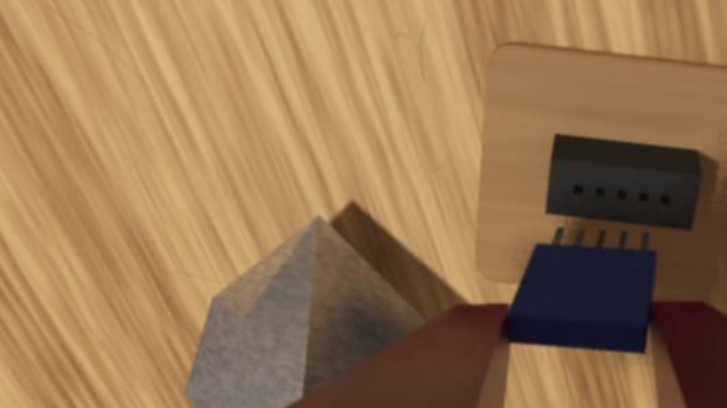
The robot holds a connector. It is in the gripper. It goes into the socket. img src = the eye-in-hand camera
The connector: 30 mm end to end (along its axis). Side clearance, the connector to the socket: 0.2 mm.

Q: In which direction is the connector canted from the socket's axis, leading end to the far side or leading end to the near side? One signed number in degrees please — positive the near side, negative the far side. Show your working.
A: If it were straight, the connector would be seen about 30° from end-on
It's seen about 28° from end-on
Its back end leans 30 - 28 = 2° to the near side, so its leading end points to the far side
=> -2

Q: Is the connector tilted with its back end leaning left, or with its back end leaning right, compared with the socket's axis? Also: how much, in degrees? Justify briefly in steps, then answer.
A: Leading end at (603, 232)
30 mm back along its center line: (575, 335)
If it were straight, that would be at (599, 346)
The difference has a component of 24.2 px left
At about 7.56 px/mm, that's 24.2 / 7.56 = 3.2 mm
Its back end leans asin(3.2 / 30) = 6° that way, so its leading end points right
=> 6° left

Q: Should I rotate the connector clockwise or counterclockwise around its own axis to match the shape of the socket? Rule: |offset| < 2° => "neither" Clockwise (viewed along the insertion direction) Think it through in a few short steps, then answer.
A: Across its leading end, its midline runs from (557, 229) to (649, 235)
Matched to the socket, that would run from (557, 225) to (649, 240)
So it's rolled about 7° counterclockwise
=> clockwise

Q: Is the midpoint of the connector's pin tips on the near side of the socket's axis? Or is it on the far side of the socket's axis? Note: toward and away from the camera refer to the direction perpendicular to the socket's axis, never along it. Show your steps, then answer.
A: Leading end at (603, 232), socket at (622, 195)
Gap along the axis ≈ 1.0 mm
Pushed straight in, it lands at (603, 229)
Its miss has a component of 34.6 px to the far side
Scale that way ≈ 5.4 px/mm
Offset = 34.6 / 5.4 = 6.4 mm
=> far side
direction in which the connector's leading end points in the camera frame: [0.16, -0.44, 0.89]
